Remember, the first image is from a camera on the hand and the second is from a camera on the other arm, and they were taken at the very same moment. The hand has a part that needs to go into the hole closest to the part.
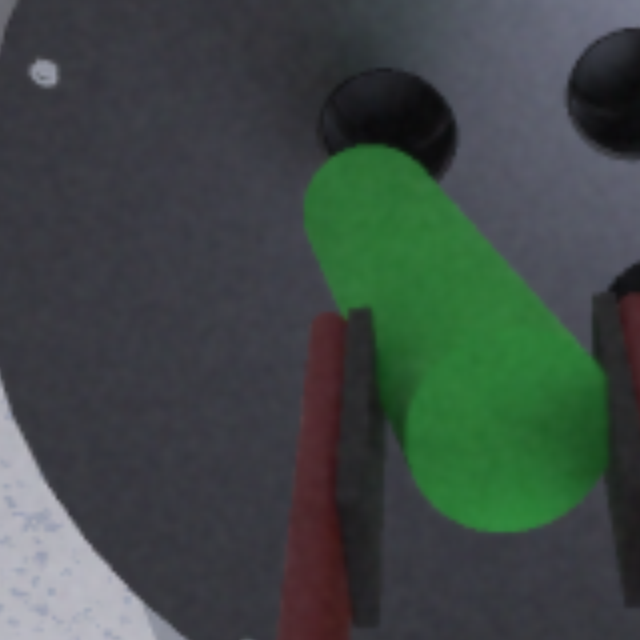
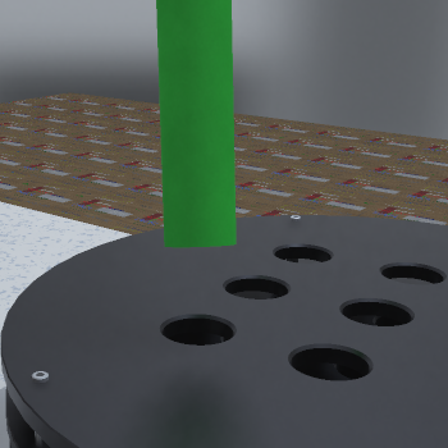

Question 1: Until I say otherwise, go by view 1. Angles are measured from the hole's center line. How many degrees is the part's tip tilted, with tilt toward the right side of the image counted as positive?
-9°
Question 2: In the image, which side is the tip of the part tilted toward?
Left
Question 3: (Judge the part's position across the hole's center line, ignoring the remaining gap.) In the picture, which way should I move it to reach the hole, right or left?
right
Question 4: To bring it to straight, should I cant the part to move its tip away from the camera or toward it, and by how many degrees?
Tip toward the camera, 13°
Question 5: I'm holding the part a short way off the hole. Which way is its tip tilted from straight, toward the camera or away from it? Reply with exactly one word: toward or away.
away
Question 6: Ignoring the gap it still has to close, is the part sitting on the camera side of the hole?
No
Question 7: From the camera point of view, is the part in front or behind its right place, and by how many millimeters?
Behind, 1.6 mm
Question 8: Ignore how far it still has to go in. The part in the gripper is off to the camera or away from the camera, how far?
Away from the camera, 1.6 mm.
